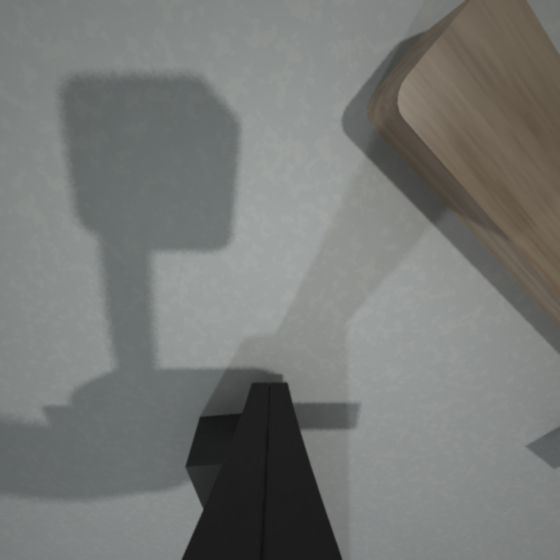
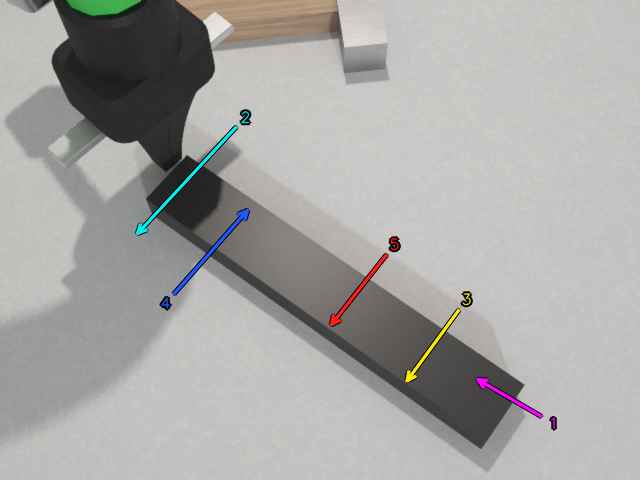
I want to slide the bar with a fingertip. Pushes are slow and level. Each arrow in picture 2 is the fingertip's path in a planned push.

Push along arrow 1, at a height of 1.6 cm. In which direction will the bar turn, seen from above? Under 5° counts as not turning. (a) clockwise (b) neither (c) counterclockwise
b
